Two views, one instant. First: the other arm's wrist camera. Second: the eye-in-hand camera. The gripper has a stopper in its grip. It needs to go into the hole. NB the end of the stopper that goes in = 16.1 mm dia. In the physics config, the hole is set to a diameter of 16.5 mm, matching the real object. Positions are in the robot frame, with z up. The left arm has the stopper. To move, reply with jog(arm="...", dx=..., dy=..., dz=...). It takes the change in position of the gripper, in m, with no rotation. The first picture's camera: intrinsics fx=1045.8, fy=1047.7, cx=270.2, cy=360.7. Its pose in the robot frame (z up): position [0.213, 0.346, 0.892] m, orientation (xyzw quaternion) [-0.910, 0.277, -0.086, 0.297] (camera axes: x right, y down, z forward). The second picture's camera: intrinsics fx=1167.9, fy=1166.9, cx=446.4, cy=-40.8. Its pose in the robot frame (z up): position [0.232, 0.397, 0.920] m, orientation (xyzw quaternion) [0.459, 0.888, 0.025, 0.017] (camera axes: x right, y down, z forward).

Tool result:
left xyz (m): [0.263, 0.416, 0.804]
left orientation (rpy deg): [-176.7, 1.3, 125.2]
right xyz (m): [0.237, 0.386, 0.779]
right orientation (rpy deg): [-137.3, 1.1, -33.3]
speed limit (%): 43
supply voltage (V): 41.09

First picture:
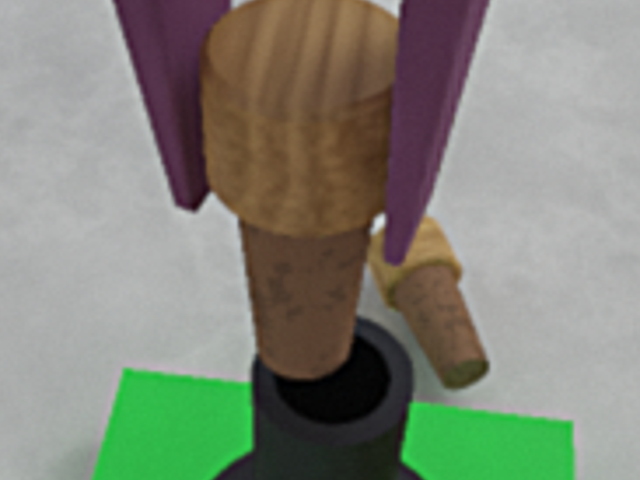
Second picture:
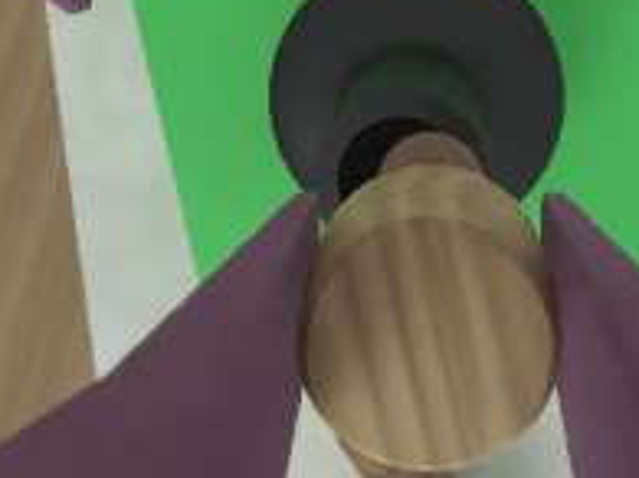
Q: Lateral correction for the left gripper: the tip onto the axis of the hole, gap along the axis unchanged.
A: jog(arm="left", dx=0.004, dy=-0.002, dz=0.000)
